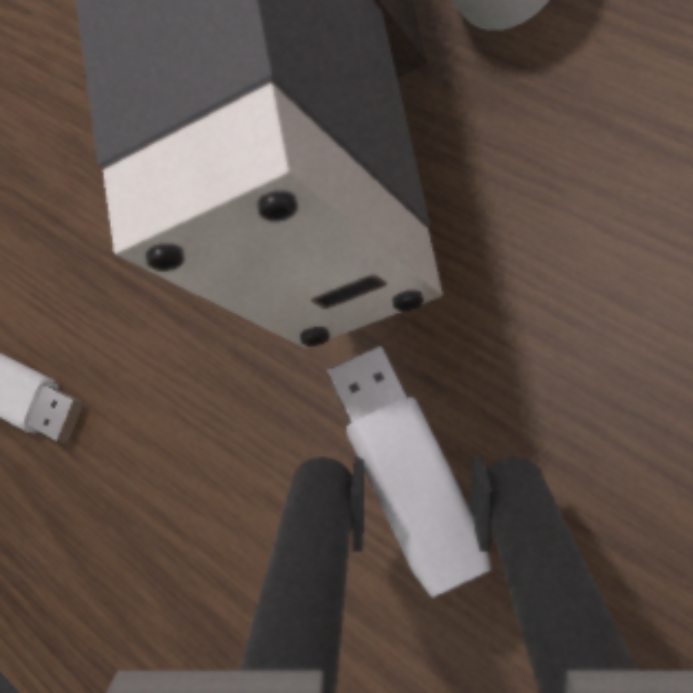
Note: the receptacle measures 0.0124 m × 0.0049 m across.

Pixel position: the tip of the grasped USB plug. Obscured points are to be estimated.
[354, 360]

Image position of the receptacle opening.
[348, 292]

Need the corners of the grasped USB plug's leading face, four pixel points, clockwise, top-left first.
[326, 369], [381, 345], [381, 352], [327, 376]

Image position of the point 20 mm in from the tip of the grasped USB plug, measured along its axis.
[397, 449]

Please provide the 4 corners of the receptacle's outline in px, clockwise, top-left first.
[314, 299], [371, 276], [383, 284], [327, 306]

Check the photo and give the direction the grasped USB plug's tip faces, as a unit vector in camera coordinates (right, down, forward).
[-0.43, -0.89, 0.16]

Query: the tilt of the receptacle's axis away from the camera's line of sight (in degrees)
65

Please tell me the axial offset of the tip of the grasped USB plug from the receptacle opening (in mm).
9.3

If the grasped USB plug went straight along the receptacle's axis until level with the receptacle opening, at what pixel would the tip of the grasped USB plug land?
[345, 318]

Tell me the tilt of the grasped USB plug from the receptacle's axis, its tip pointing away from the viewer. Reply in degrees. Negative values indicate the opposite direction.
-4

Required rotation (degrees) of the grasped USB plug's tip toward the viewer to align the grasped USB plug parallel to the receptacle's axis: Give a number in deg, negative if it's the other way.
-4

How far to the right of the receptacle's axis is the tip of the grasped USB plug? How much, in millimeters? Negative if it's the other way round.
-1.6

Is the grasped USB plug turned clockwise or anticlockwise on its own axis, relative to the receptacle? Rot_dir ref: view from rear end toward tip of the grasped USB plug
Clockwise

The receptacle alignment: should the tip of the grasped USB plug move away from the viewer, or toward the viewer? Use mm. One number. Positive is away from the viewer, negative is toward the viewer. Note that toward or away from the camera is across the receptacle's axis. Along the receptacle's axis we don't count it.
-12.0

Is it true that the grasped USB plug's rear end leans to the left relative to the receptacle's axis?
No

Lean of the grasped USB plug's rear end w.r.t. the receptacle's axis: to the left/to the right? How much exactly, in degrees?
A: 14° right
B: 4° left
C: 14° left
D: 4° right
A
